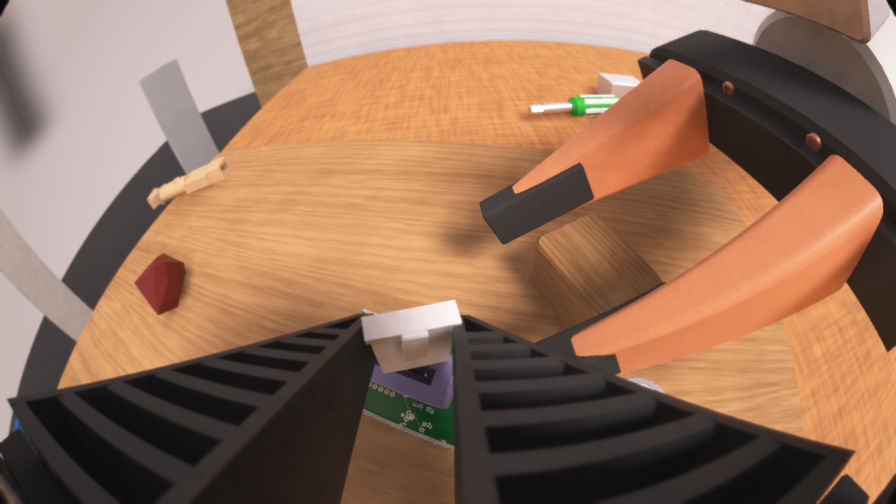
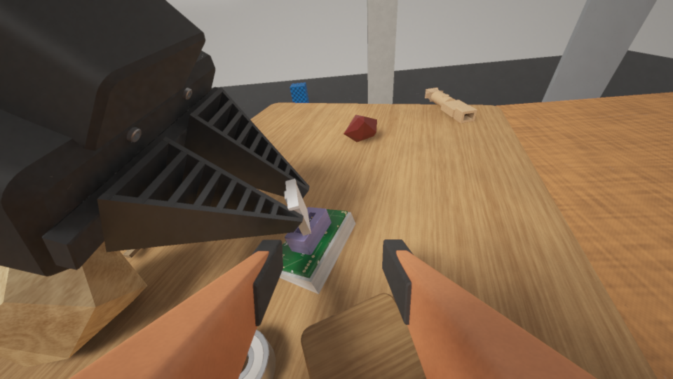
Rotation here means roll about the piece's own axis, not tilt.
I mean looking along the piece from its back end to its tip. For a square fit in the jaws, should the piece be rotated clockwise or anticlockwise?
clockwise
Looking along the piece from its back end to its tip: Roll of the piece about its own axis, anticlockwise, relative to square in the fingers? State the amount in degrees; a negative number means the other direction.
15
